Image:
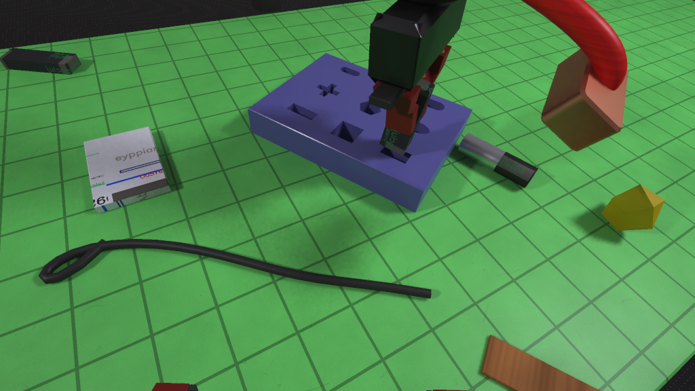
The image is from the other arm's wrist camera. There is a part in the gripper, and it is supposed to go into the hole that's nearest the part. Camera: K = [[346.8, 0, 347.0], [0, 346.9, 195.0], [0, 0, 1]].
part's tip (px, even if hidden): [393, 146]
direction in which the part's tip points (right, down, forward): [-0.15, 0.56, 0.82]
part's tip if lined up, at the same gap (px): [396, 151]
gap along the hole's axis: 2.6 mm
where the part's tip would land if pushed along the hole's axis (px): [393, 148]
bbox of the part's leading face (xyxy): [380, 137, 406, 155]
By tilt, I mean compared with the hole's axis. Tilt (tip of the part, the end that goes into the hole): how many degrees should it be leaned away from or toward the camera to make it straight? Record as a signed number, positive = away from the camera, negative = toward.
-5.0°
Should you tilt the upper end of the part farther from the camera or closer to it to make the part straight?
farther
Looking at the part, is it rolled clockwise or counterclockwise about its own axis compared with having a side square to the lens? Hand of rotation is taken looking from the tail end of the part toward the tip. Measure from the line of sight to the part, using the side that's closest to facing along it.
clockwise
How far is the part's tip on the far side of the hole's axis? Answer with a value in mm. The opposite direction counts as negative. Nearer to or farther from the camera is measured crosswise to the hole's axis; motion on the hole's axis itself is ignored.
5.1
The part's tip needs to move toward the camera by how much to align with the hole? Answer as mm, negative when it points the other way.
5.1
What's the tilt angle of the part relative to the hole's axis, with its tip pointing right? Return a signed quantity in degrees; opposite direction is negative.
-4.8
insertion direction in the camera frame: [-0.09, 0.64, 0.76]
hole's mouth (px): [395, 153]
